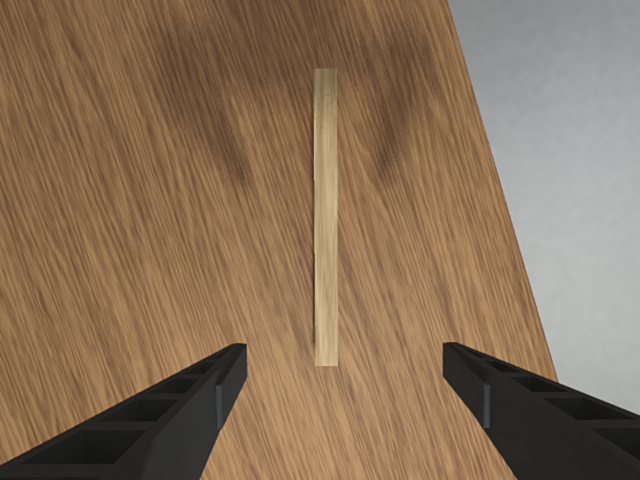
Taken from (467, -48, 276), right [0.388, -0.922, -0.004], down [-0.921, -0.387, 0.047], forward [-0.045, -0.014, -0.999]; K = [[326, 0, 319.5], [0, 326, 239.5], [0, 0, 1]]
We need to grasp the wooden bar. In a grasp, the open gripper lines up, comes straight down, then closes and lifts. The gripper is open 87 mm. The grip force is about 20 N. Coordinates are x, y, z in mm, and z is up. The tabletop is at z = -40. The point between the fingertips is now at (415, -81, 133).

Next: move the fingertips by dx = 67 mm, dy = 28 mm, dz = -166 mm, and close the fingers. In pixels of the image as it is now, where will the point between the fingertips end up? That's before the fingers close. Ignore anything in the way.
(332, 211)

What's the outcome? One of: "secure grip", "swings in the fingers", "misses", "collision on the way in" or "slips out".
secure grip

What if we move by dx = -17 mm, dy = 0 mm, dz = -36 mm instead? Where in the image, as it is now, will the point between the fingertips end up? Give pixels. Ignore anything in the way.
(328, 360)

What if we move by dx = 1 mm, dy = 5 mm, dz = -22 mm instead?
(332, 336)
